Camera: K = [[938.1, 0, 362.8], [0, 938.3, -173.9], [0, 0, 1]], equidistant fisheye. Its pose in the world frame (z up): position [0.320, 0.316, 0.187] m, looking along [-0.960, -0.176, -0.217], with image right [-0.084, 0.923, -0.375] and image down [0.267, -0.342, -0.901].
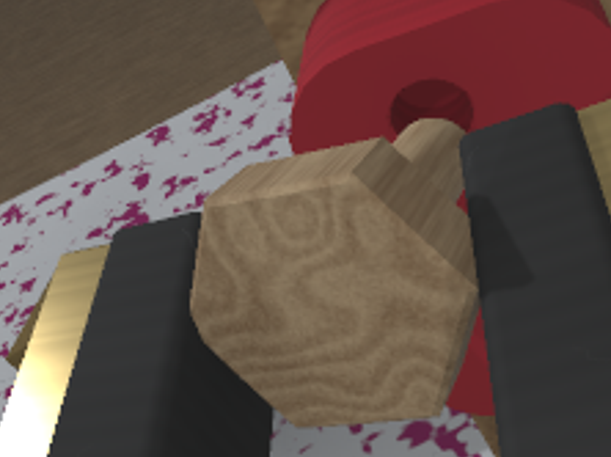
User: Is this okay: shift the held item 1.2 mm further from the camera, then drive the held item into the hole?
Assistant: Not yet. That move goes the wrong way. Swing the held item's tail end 15° to the right and 14° further from the camera, pivoting on its tip. Move the held item 1.2 mm nearer to the camera. Then push it straight in.
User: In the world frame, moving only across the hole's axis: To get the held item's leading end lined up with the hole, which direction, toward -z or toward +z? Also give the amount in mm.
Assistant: 1.3 mm +z
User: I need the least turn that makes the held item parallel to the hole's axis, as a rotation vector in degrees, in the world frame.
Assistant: [-1, 18, 11]
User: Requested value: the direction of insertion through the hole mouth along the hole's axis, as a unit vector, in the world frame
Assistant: [-1.00, -0.06, 0.00]
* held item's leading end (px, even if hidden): [438, 152]
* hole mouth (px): [431, 117]
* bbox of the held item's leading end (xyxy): [409, 124, 467, 179]
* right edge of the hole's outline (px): [473, 113]
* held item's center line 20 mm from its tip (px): [374, 241]
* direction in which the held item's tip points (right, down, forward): [0.31, -0.02, 0.95]
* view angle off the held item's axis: 25°
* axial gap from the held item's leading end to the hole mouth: 4.5 mm
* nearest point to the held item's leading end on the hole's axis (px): [433, 142]
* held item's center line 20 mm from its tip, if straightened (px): [447, 293]
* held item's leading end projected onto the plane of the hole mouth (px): [436, 127]
